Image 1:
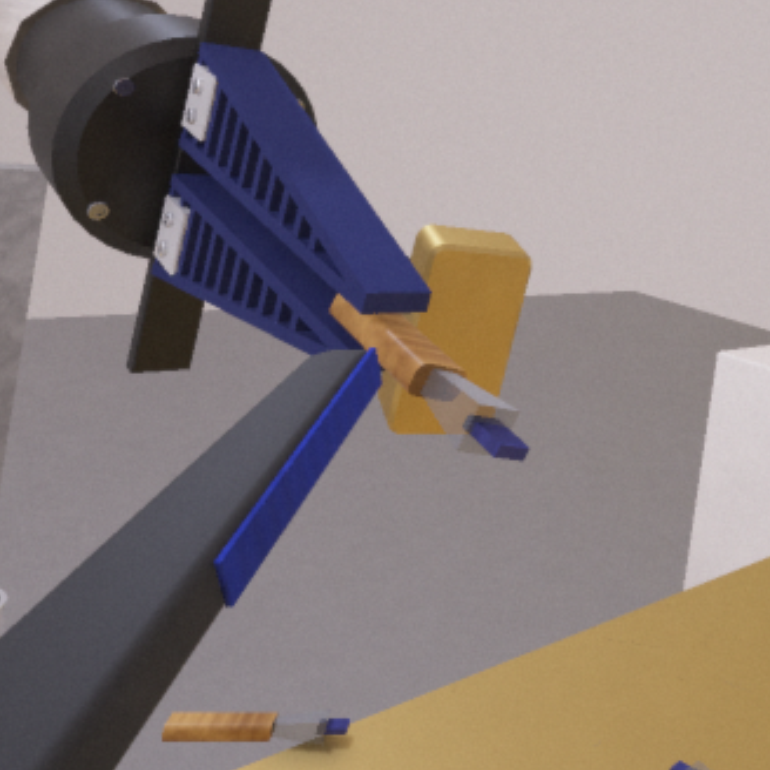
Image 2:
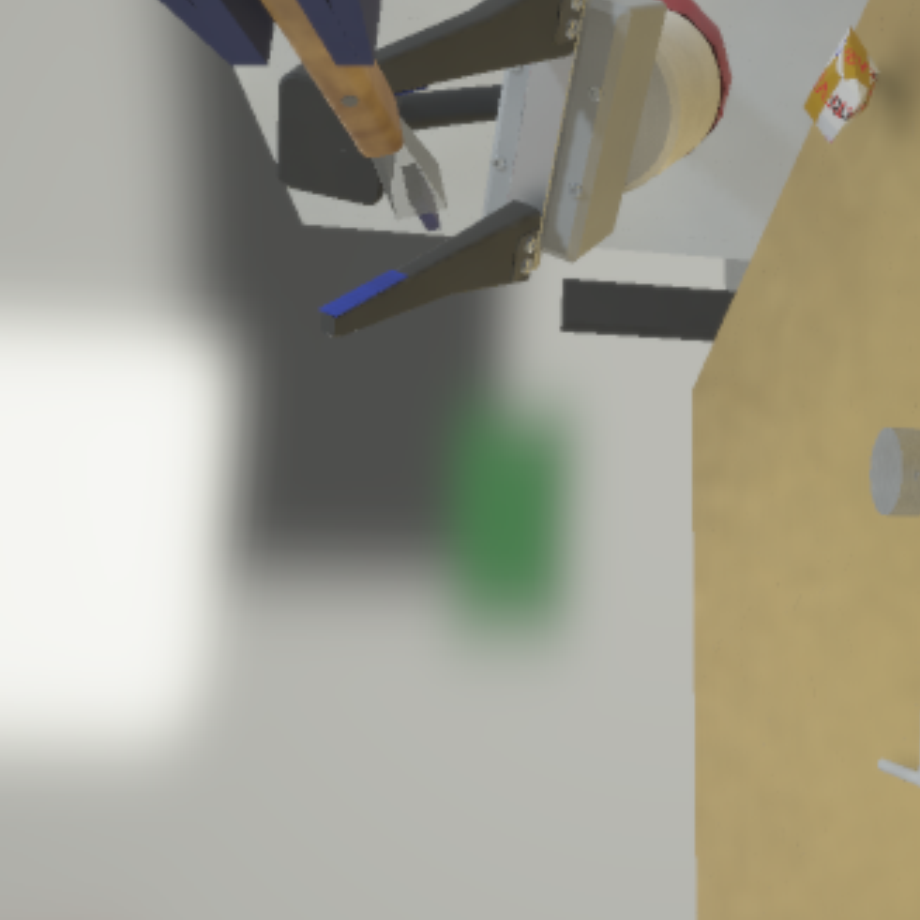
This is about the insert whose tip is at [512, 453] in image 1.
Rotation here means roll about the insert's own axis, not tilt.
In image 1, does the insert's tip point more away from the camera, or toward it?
Toward
